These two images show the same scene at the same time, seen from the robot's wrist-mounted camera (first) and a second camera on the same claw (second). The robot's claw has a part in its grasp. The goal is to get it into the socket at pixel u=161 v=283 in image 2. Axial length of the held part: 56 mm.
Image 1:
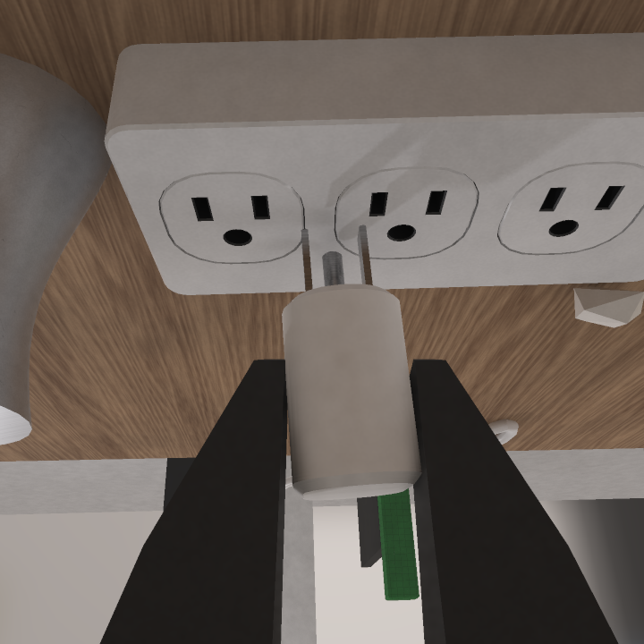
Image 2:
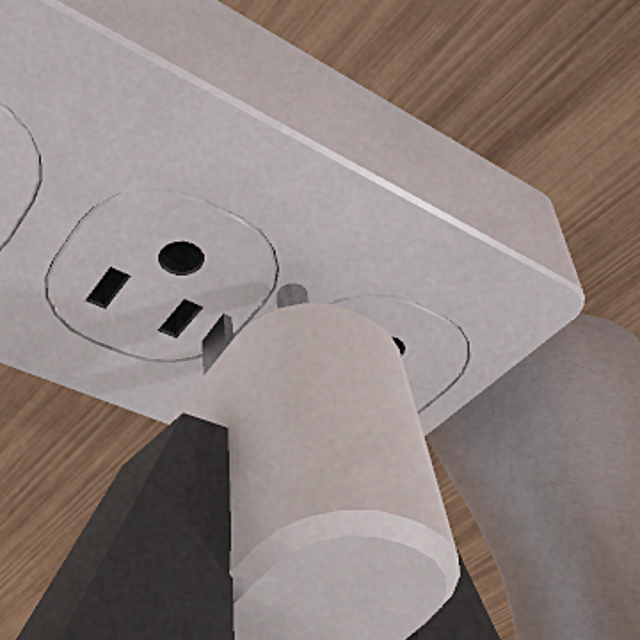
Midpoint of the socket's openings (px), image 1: (404, 218)
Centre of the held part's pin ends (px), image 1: (332, 243)
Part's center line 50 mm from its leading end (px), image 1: (353, 463)
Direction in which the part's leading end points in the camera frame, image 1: [-0.08, -0.94, 0.34]
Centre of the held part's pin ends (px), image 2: (269, 321)
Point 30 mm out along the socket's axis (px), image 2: (157, 442)
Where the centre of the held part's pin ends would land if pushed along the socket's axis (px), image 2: (268, 305)
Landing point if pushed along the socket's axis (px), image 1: (331, 231)
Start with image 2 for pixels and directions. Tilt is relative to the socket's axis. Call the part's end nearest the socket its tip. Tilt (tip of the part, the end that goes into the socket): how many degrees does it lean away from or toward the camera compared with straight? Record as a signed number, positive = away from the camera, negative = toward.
8°
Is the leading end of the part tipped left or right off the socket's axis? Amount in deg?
Left, 2°
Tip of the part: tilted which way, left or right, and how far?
2° to the left
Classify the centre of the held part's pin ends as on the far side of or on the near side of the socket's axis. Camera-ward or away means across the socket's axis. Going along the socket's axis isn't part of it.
Far side
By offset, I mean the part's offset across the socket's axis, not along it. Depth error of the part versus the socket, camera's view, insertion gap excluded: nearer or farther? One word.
farther
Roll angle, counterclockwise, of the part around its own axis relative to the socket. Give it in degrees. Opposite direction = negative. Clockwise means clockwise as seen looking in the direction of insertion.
0
